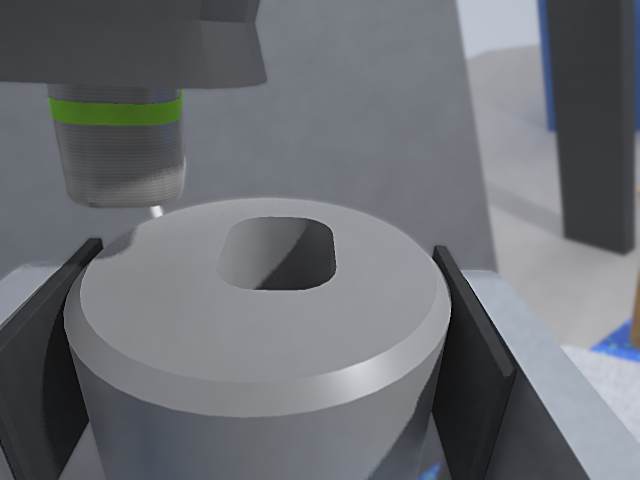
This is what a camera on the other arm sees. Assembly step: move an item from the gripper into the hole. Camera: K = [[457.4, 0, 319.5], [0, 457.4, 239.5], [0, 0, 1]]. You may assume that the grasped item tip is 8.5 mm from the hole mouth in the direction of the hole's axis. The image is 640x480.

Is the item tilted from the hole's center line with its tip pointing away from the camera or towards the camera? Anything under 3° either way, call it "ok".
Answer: ok
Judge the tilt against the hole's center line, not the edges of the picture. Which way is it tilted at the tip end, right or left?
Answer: left
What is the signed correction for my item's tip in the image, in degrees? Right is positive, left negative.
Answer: 2°
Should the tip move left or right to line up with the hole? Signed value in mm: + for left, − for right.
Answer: -16.4
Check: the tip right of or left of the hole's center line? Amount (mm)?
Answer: 16.4 mm left
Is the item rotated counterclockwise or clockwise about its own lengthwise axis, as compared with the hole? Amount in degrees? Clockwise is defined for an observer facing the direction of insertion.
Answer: 12° counterclockwise
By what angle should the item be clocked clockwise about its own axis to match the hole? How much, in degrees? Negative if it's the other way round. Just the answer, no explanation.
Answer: 12
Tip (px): (133, 181)
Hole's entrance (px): (279, 248)
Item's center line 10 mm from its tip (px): (122, 91)
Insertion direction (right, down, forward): [-0.04, 0.89, 0.45]
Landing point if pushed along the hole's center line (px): (143, 246)
